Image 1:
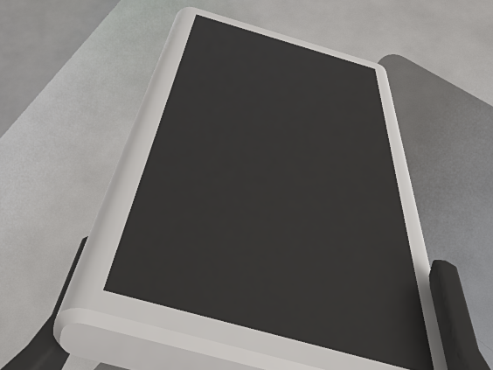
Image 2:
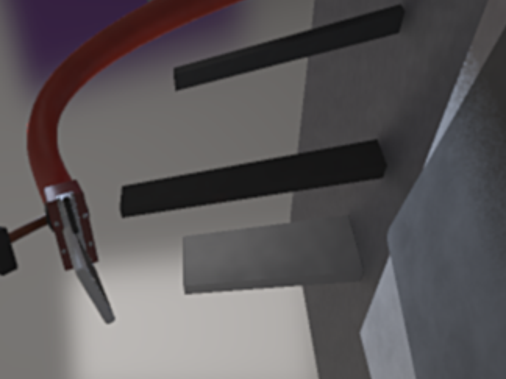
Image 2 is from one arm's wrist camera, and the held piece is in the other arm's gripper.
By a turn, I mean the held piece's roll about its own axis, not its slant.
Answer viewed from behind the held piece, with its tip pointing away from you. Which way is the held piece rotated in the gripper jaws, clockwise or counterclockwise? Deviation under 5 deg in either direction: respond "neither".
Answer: clockwise

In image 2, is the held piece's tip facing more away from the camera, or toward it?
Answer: toward
